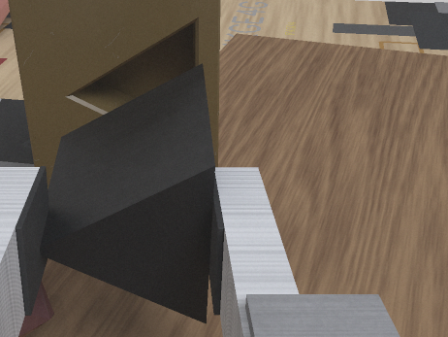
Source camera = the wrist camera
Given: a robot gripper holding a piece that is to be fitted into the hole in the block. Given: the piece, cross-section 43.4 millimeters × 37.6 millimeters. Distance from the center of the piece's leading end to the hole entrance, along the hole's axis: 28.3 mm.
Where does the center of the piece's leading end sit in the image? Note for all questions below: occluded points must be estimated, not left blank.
(153, 137)
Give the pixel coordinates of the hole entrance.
(154, 94)
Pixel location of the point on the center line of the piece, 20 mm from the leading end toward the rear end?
(152, 178)
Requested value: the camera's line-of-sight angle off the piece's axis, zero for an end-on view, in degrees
30.2
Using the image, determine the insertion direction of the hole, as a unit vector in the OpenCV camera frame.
[-0.02, -0.54, 0.84]
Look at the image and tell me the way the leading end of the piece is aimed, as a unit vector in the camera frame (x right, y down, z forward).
[-0.02, -0.57, 0.82]
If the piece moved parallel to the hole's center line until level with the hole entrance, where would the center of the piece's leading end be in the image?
(154, 94)
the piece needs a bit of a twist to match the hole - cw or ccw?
ccw
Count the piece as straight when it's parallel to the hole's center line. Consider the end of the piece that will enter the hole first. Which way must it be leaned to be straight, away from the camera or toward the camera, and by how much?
Away from the camera, 2.5°
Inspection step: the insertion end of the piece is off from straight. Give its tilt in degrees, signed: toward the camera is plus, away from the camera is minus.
2.5°
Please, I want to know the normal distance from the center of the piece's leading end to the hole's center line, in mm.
0.1
